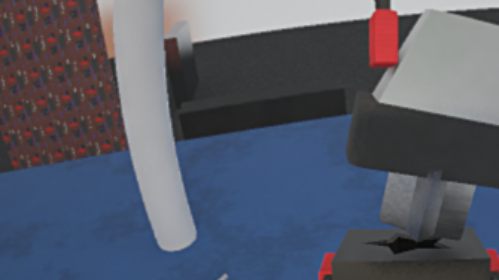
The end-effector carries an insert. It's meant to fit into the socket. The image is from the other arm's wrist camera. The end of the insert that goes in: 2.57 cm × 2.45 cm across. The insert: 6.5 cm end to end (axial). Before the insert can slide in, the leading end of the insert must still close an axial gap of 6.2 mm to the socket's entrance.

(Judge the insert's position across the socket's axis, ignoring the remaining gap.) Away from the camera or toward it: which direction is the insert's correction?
Away from the camera.
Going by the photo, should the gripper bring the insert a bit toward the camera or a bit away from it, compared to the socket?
A bit away from the camera, 4.9 mm.
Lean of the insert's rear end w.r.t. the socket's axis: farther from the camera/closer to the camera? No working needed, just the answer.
closer
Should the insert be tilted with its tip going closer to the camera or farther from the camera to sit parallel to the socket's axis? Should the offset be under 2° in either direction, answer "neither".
closer
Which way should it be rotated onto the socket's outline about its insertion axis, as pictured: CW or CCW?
CW
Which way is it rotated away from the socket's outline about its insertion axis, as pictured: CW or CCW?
CCW
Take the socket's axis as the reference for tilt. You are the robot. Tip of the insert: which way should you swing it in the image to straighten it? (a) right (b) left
a
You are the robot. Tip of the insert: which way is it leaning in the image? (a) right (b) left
b
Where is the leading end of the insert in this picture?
[420, 226]
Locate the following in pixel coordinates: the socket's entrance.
[410, 242]
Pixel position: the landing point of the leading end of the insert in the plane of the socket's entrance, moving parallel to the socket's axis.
[421, 245]
